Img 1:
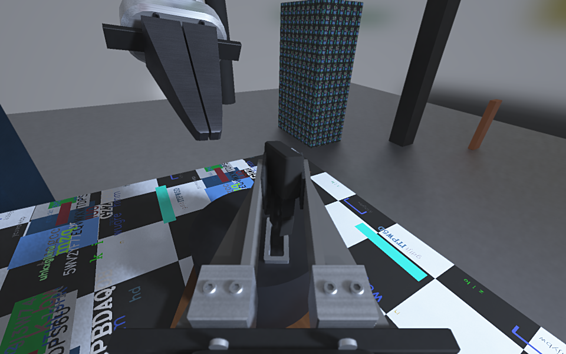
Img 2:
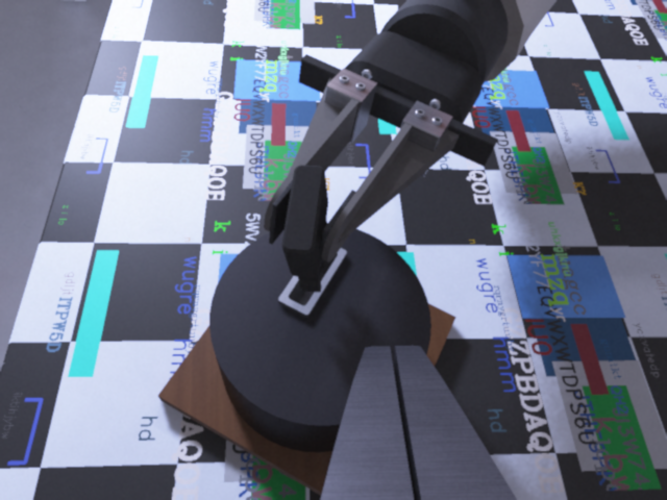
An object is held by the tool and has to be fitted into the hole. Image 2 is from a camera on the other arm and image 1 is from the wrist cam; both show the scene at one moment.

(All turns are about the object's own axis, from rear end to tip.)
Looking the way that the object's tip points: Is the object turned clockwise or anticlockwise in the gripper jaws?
Anticlockwise

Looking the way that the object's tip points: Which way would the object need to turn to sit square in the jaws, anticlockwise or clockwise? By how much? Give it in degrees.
Clockwise, 22°
